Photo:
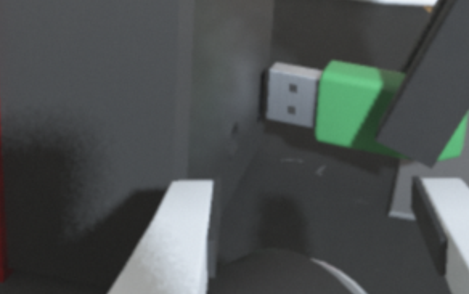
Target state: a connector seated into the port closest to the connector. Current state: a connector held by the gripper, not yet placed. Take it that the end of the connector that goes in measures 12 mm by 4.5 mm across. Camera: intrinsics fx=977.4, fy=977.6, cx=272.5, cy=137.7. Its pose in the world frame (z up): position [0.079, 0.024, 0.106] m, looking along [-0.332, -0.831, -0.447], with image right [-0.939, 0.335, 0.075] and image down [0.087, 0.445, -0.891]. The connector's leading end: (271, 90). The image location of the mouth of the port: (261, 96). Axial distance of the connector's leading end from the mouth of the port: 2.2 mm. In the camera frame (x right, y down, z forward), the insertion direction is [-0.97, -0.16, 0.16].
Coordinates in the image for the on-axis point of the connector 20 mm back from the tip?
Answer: (358, 107)
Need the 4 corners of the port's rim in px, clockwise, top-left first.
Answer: (265, 66), (261, 116), (256, 125), (260, 74)
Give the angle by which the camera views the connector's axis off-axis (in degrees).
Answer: 74
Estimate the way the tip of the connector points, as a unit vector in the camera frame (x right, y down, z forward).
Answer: [-0.94, -0.19, 0.27]
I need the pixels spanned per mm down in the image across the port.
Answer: 4.5
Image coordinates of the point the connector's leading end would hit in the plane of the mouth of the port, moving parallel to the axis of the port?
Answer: (261, 89)
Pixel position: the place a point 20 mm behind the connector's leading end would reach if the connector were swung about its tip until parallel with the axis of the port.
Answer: (360, 104)
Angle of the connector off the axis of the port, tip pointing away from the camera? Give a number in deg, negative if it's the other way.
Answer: 6
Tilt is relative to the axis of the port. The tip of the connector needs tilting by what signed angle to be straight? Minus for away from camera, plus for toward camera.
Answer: +6°
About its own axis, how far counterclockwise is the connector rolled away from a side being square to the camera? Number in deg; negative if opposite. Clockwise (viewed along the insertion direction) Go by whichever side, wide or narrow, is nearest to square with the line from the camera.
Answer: 26
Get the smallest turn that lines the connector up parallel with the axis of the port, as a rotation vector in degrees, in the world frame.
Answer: [-1, -1, 7]
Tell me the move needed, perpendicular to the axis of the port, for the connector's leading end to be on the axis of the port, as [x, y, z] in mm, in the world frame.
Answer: [-0.2, -0.3, -1.9]
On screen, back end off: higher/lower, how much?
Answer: Lower, 2°
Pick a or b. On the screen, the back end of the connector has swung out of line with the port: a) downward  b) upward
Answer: a
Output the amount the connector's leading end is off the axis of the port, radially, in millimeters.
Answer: 1.9
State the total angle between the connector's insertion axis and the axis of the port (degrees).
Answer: 7
